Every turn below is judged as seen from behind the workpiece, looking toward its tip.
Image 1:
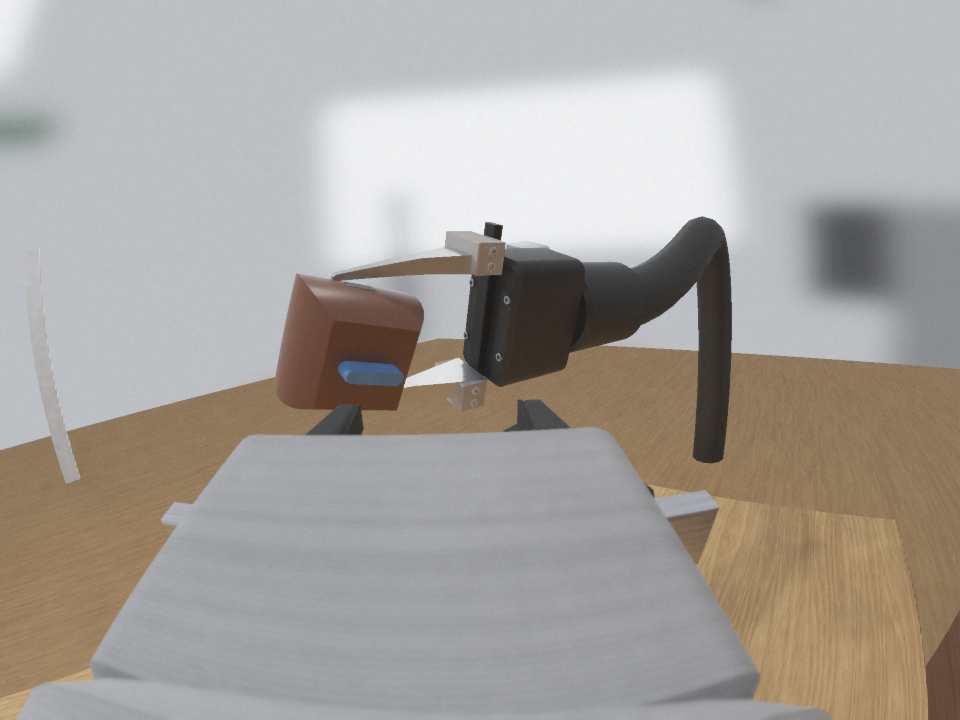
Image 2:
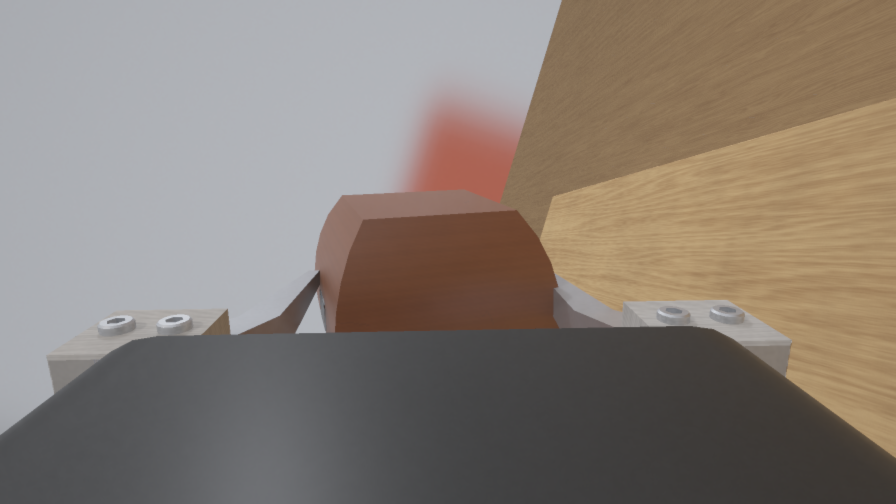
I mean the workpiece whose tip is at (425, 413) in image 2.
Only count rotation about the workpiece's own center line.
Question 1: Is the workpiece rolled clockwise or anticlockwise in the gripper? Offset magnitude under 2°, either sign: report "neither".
anticlockwise
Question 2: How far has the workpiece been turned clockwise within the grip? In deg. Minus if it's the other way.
-15
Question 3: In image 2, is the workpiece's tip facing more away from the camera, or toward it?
away
